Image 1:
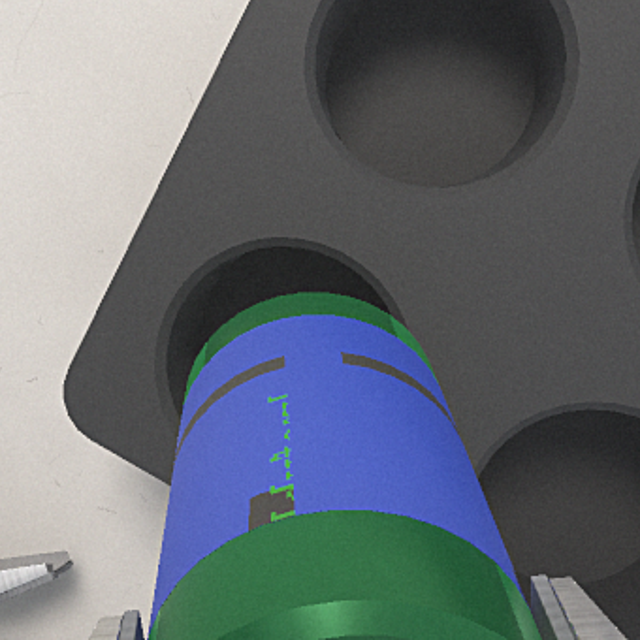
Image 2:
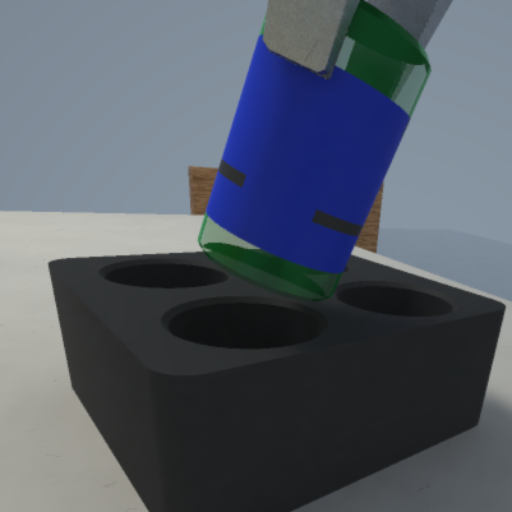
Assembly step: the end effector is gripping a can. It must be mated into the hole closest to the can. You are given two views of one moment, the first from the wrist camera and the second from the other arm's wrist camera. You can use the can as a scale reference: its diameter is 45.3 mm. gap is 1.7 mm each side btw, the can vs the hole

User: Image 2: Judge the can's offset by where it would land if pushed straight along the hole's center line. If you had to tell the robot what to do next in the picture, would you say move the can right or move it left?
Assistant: I'd say move it left.
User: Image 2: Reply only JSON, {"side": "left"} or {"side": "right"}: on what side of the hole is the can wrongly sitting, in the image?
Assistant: {"side": "right"}
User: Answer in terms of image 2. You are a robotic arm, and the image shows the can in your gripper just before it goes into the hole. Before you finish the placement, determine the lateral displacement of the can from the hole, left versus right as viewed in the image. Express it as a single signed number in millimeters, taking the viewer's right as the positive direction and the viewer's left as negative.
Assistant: +6.0 mm
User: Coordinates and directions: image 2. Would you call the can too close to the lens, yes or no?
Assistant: No
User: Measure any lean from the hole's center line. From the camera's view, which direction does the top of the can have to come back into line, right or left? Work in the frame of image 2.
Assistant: Left
